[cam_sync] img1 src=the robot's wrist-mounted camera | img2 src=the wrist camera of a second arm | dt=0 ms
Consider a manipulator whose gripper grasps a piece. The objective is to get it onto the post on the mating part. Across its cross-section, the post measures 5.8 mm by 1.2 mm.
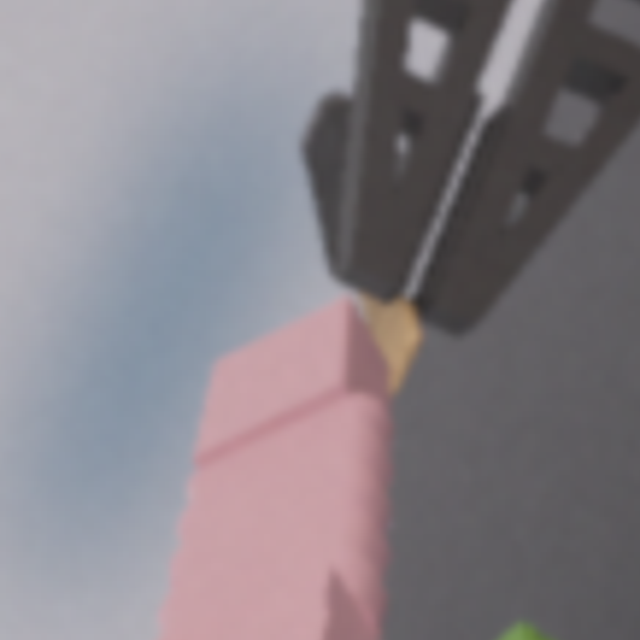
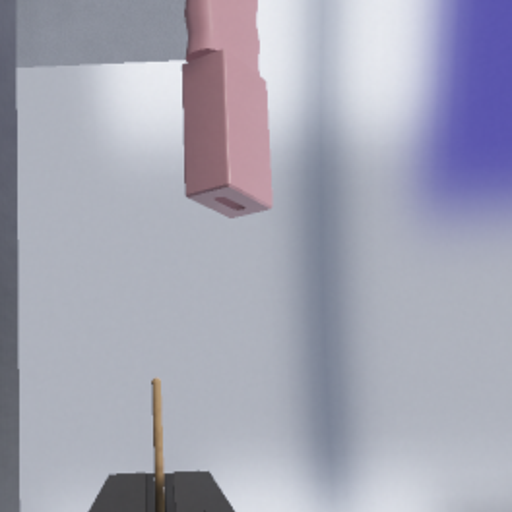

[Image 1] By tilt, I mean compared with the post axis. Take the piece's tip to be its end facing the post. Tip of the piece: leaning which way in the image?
Right
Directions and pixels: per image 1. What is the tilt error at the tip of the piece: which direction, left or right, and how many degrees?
Right, 4°
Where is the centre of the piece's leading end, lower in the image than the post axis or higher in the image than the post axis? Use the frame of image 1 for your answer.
higher
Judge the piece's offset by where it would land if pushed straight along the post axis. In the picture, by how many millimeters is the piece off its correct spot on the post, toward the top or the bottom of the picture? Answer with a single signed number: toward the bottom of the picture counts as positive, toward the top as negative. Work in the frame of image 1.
-5 mm
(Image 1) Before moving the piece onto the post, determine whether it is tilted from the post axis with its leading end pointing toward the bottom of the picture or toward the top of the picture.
up
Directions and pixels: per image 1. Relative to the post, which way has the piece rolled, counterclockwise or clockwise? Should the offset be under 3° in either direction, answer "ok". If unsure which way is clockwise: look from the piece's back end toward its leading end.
clockwise
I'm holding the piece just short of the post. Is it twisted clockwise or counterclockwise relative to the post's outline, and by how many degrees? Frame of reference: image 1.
Clockwise, 36 degrees.
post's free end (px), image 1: (403, 364)
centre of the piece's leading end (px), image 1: (302, 366)
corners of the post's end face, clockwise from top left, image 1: (412, 331), (425, 336), (395, 398), (382, 392)
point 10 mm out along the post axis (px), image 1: (412, 392)
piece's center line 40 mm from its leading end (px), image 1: (271, 599)
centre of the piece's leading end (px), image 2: (230, 203)
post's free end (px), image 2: (156, 378)
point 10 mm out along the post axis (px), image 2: (153, 302)
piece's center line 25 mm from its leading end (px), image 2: (223, 31)
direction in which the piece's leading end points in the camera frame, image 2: [0.02, 0.98, -0.20]
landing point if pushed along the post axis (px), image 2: (236, 375)
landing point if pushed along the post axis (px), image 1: (294, 306)
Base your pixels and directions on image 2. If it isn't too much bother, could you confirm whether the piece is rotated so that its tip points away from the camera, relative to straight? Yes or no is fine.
No
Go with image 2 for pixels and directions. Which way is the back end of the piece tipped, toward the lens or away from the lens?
Away from the lens
